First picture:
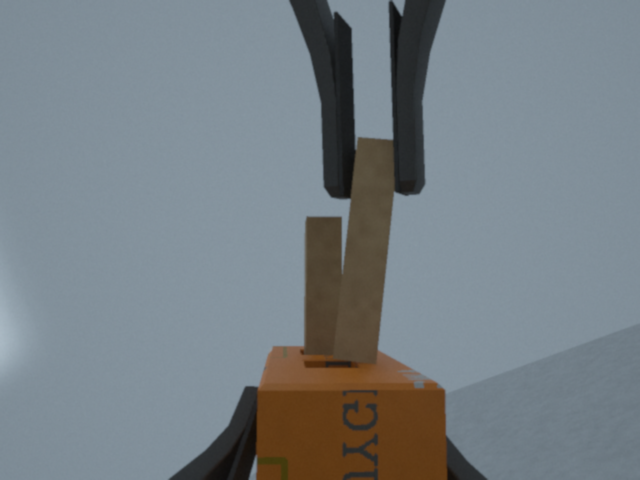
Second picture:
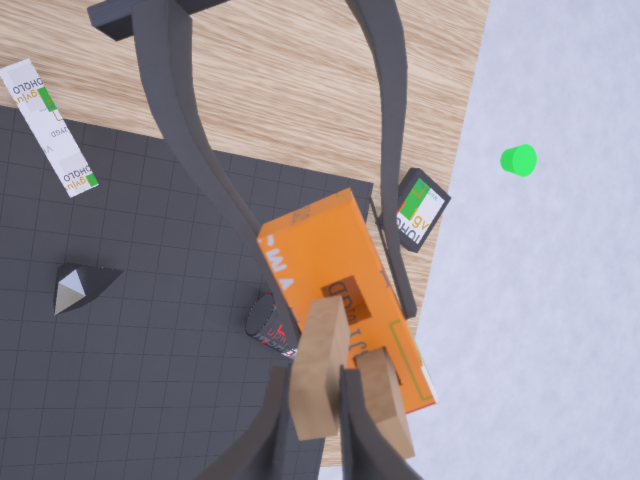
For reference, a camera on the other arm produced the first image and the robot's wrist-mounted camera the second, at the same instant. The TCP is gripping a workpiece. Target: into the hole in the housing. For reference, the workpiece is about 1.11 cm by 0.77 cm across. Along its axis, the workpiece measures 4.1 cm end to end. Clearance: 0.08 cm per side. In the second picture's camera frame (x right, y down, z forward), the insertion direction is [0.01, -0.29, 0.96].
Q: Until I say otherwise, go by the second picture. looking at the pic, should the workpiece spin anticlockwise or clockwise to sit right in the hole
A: anticlockwise

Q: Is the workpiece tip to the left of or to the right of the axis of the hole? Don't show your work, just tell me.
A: left

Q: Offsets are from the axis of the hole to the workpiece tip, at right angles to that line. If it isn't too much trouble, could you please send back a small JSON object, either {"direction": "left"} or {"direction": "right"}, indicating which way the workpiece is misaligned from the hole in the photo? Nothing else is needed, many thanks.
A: {"direction": "left"}

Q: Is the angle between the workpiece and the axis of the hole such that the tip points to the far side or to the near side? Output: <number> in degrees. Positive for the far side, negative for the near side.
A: -1.9

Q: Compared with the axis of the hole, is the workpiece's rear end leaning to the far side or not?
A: yes

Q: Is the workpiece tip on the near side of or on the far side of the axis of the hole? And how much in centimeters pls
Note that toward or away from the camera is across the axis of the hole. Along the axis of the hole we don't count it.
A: far side, 0.34 cm

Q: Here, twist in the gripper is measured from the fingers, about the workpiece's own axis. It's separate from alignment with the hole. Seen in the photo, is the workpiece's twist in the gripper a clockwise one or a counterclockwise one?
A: It's a counterclockwise twist.

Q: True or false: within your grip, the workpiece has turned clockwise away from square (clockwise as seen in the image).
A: False

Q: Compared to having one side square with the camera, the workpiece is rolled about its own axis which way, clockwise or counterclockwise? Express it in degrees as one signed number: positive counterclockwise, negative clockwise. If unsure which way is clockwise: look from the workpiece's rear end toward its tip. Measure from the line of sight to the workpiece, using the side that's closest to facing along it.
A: 23.5

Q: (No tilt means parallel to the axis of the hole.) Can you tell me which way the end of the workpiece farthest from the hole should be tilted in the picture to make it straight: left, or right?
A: Right

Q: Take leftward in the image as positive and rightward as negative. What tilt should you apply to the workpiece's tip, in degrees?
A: 6.1°

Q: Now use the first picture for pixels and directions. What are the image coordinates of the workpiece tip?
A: (355, 358)

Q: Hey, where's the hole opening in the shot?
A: (330, 363)

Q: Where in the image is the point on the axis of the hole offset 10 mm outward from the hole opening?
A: (330, 308)

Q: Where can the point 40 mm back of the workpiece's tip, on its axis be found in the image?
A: (378, 149)

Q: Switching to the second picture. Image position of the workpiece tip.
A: (331, 316)

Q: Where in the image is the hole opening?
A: (345, 303)

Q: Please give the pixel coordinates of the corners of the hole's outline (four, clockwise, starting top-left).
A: (319, 288), (353, 275), (371, 317), (339, 330)

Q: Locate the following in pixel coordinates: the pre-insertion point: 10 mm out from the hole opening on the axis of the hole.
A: (347, 319)

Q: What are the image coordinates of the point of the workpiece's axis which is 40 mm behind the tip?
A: (311, 412)

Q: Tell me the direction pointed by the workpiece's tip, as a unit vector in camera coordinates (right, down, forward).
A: [0.11, -0.32, 0.94]

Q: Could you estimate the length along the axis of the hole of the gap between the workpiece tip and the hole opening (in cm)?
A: 0.07 cm

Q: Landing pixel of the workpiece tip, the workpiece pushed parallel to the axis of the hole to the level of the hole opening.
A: (331, 315)

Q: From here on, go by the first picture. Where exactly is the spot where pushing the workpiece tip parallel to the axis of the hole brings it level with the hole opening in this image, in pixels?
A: (355, 362)

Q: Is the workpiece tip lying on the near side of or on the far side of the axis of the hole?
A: far side

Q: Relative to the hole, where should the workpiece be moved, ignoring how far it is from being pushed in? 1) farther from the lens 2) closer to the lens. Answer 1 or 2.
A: 2
